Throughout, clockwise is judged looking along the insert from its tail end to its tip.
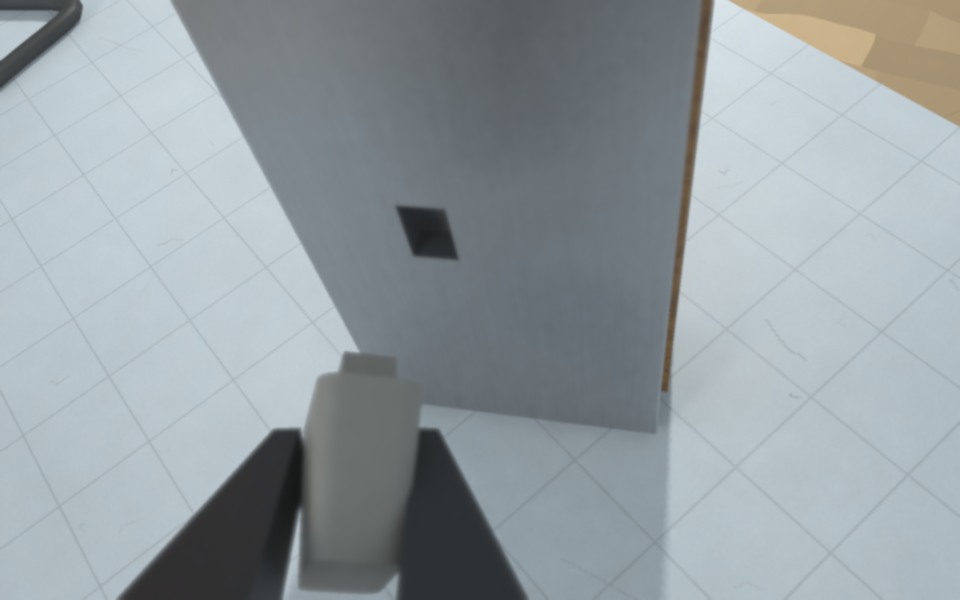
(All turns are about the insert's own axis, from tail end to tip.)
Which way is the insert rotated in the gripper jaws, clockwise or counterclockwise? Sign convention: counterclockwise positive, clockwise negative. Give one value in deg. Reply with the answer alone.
-16
